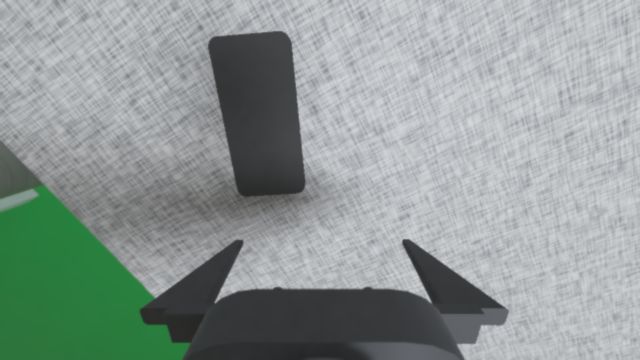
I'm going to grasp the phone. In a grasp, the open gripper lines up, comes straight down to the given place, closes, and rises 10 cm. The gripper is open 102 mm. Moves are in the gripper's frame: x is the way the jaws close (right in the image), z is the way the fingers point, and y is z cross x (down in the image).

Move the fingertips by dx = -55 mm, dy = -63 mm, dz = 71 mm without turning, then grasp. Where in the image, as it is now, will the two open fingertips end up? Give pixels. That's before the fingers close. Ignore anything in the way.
(195, 128) and (317, 127)

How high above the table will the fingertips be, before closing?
17 mm

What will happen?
The fingers miss it, and close on air.

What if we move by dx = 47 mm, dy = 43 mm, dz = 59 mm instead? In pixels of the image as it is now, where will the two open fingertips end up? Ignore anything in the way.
(318, 244) and (427, 244)

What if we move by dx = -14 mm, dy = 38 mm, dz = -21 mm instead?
(218, 312) and (383, 313)

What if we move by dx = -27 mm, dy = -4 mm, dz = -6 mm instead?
(196, 241) and (361, 241)

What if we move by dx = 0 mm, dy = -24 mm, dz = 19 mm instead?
(248, 194) and (397, 194)
